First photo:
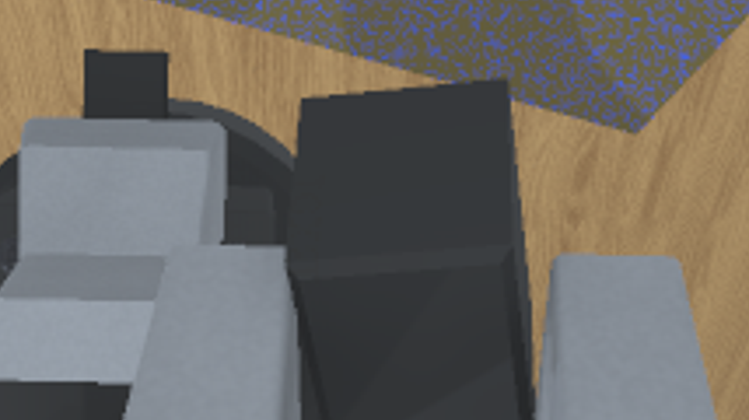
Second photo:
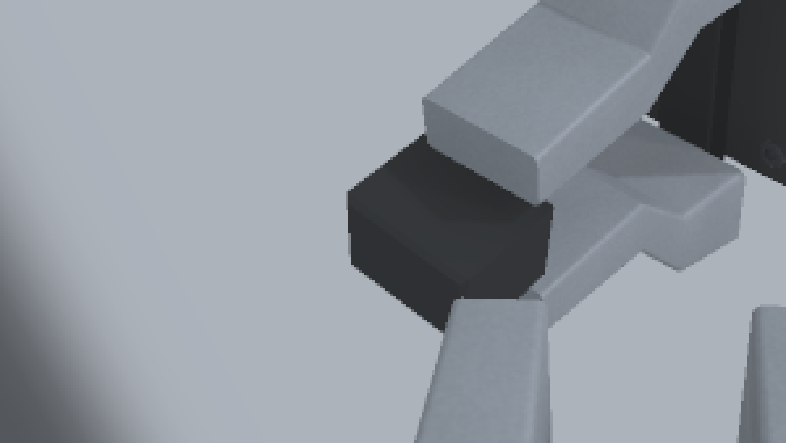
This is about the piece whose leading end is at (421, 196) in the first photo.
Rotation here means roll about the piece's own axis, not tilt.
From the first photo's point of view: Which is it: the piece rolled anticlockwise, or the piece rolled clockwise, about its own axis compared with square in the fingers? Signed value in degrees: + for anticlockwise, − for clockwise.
+8
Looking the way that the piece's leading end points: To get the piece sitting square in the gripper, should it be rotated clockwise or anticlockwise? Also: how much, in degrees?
8° clockwise
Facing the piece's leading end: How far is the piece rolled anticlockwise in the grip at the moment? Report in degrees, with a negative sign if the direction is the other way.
-8
